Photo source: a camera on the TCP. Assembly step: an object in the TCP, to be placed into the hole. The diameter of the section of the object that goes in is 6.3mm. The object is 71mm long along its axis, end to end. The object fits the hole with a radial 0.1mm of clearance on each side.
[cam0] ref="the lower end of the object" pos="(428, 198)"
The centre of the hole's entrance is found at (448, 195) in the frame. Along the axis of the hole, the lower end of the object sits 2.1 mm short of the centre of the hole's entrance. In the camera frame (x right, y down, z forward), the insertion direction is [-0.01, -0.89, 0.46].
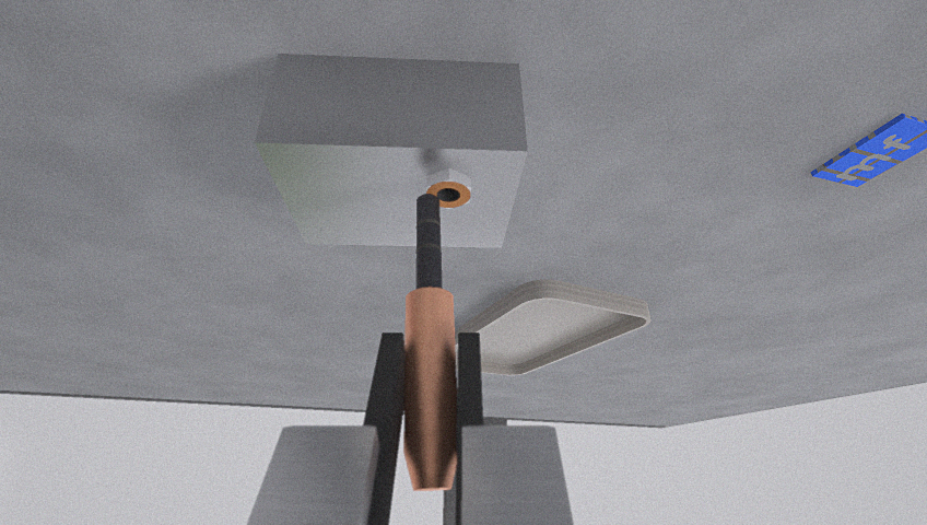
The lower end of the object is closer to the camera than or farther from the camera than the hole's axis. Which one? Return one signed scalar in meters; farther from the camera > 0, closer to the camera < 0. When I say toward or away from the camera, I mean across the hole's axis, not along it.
-0.001

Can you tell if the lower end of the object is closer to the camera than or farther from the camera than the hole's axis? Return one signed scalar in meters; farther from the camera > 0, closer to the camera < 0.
-0.001

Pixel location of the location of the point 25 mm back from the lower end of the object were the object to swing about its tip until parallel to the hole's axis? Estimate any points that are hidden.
(425, 281)

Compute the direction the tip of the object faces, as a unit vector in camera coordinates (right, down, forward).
[-0.05, -0.86, 0.50]

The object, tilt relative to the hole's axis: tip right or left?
Left

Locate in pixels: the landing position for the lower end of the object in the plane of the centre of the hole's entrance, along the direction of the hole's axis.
(428, 192)

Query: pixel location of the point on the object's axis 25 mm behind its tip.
(429, 279)

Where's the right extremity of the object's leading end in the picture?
(436, 198)

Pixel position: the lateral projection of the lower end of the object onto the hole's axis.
(448, 201)

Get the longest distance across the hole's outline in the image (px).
24

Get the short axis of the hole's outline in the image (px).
14

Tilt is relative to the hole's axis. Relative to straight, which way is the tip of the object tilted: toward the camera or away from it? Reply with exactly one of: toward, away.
away

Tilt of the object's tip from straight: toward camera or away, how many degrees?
Away, 3°

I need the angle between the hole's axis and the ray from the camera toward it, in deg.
54
